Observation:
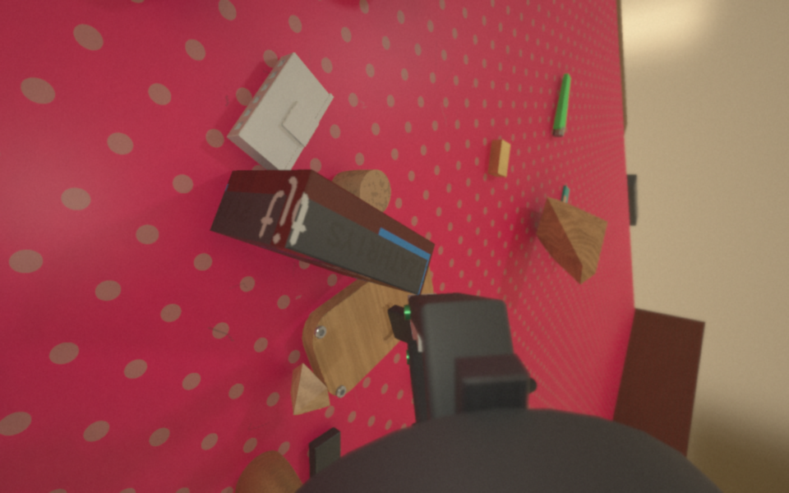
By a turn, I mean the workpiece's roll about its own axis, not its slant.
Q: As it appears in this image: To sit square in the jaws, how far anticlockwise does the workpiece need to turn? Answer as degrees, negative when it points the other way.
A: -11
